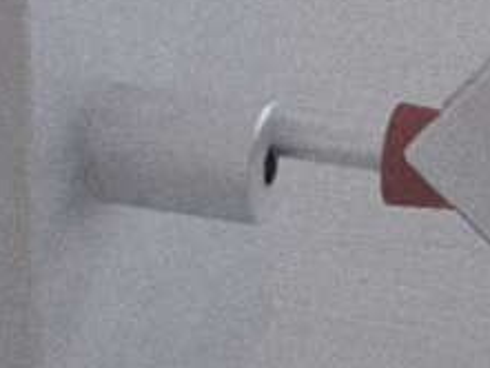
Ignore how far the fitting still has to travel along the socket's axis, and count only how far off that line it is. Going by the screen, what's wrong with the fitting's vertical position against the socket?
It's high
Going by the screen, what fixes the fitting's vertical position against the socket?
Bring it lower
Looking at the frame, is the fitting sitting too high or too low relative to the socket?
Too high
